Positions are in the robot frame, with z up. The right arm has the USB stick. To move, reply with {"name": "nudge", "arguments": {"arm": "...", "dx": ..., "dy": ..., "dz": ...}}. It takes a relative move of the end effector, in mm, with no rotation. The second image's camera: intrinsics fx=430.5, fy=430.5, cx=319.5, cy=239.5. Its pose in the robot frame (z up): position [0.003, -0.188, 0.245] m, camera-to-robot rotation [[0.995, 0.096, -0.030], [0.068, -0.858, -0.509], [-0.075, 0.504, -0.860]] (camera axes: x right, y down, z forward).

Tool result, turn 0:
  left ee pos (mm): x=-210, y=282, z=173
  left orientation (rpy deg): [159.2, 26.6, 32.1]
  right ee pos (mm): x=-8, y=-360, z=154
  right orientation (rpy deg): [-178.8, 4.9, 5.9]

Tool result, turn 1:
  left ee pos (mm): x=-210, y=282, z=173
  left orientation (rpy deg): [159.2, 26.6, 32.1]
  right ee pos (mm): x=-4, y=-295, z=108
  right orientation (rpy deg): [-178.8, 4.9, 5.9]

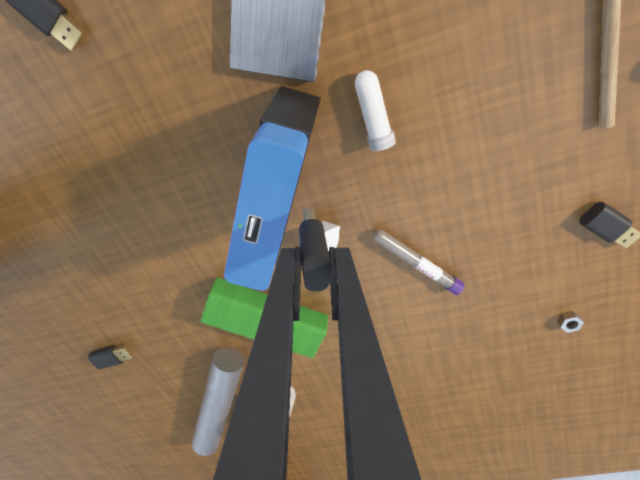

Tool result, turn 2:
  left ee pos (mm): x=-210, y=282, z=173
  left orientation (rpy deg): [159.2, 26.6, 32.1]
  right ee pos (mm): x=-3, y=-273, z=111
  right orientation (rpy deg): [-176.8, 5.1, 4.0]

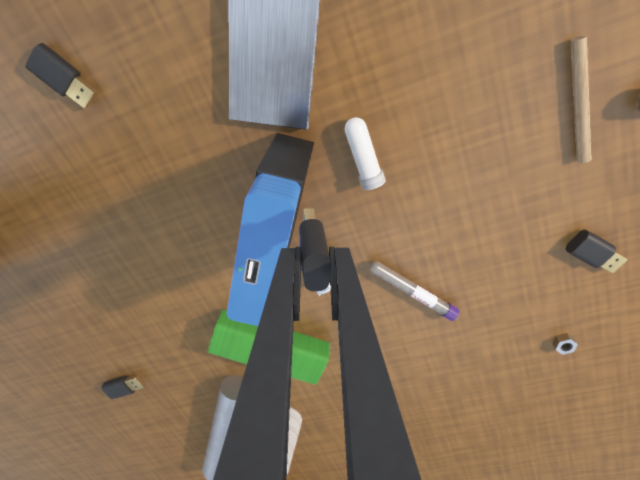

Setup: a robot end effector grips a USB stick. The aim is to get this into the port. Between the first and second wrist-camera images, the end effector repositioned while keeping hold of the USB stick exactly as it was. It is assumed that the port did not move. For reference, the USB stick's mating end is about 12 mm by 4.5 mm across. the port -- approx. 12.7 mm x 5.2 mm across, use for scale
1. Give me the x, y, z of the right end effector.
x=-3, y=-273, z=111

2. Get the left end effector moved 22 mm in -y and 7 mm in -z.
{"name": "nudge", "arguments": {"arm": "left", "dx": 0, "dy": -22, "dz": -7}}

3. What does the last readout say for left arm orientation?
[159.2, 26.6, 32.1]
